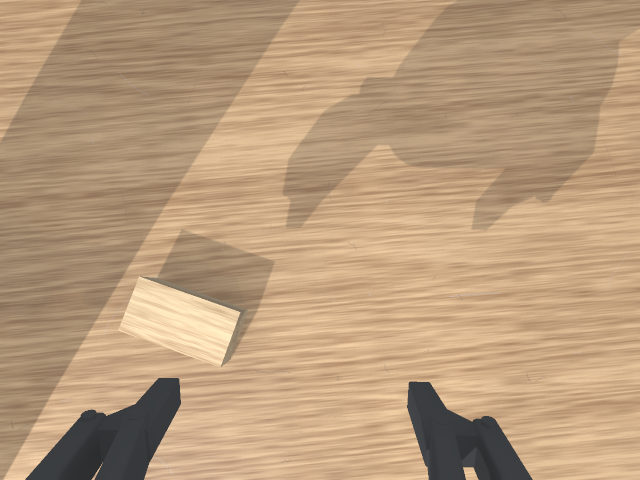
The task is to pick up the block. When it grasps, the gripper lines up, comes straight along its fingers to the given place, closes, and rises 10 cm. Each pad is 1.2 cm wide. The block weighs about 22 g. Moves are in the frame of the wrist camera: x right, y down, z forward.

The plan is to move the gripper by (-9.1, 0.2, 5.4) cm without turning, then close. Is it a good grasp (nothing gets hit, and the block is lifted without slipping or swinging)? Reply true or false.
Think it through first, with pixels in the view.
Open fingertips: (37, 358) and (208, 361)
Their height above the table: 1.7 cm
Way in: a finger hits the block at (220, 366).
Answer: false
